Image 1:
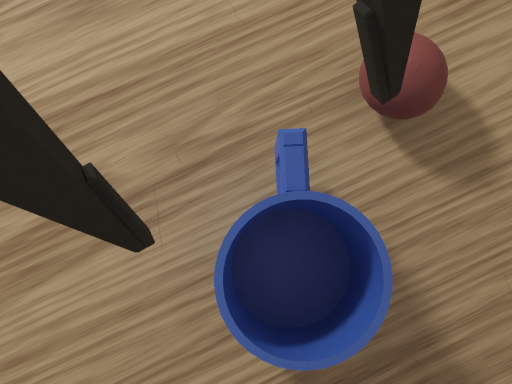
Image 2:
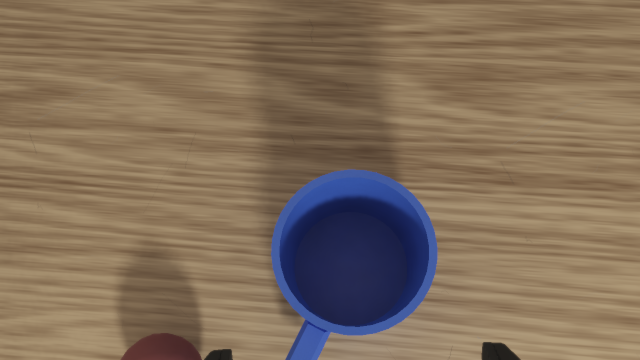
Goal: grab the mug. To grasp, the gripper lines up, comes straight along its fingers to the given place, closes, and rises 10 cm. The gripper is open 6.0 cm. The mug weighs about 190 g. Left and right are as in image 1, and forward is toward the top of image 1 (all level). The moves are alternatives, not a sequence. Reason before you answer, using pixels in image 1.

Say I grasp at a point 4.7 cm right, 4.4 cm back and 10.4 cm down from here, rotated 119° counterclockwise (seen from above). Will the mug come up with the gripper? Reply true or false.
Open fingertips: (314, 267) and (445, 343)
Their height above the table: 8.1 cm
Way in: clear.
The fingers overlap it by 0.6 cm from their tips.
Width at the pads: 0.4 cm
Once gripped, the pads press on it head-on.
Weight: about 190 g
Center of mass: (294, 258)
The pads can hold that.
Answer: true

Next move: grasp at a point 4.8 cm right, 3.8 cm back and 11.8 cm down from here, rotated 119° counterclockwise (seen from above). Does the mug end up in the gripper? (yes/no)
Open fingertips: (312, 252) and (435, 323)
Their height above the table: 6.6 cm
Way in: clear.
The fingers overlap it by 2.5 cm from their tips.
Width at the pads: 0.6 cm
Once gripped, the pads press on it about 10° from head-on.
Weight: about 190 g
Center of mass: (294, 258)
The pads can hold that.
Answer: yes
